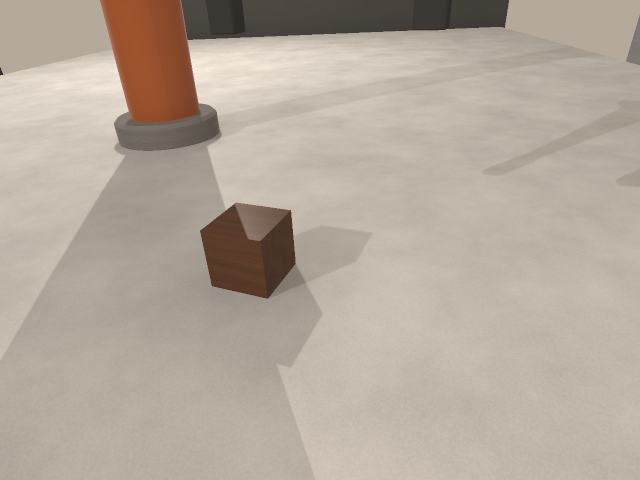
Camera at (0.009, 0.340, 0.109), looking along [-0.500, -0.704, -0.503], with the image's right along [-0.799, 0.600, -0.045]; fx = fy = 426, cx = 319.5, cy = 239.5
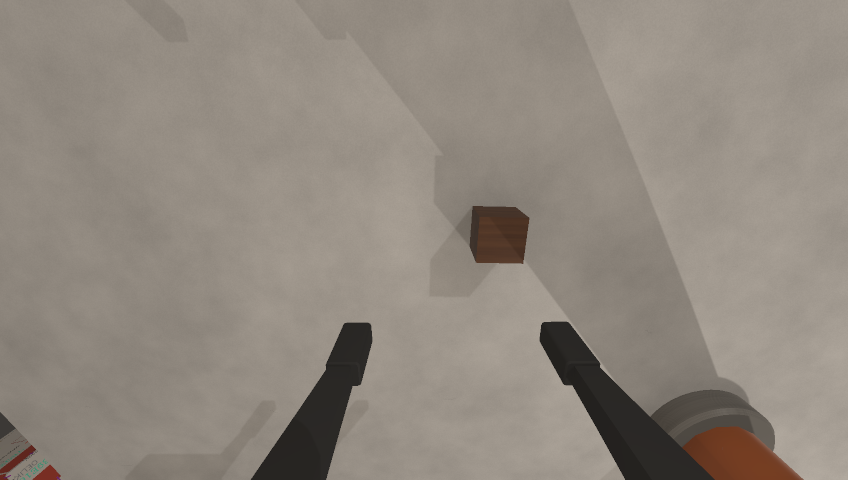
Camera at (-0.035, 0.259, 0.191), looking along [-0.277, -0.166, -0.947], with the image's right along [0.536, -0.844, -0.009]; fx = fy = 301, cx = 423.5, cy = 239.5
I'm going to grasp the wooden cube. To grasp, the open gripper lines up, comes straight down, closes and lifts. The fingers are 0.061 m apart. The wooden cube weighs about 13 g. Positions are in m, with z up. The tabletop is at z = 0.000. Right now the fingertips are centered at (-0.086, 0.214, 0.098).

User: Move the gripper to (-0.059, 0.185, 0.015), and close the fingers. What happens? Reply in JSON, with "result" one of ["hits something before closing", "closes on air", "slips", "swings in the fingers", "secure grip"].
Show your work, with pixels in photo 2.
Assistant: Open fingertips: (457, 241) and (556, 240)
Their height above the table: 0.015 m
Way in: clear.
The fingers overlap it by 0.012 m from their tips.
Width at the pads: 0.027 m
Once gripped, the pads press on it head-on.
Weight: about 13 g
Center of mass: (496, 233), 0.004 m horizontally from the middle of where it's gripped
The pads can hold that.
Answer: {"result": "secure grip"}

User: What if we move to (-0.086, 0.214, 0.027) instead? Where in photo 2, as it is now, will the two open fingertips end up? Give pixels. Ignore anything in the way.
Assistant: (392, 258) and (496, 258)

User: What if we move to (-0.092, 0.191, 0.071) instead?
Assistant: (419, 329) and (550, 328)

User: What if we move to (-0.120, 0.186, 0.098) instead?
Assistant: (391, 423) and (539, 423)

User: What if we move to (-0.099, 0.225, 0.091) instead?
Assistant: (335, 334) and (491, 333)

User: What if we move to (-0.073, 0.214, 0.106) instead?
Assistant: (387, 319) and (574, 318)

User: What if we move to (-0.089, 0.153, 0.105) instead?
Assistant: (504, 424) and (666, 423)

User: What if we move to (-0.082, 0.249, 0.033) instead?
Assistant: (340, 226) and (452, 225)

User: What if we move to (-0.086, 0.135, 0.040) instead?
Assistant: (506, 334) and (610, 333)
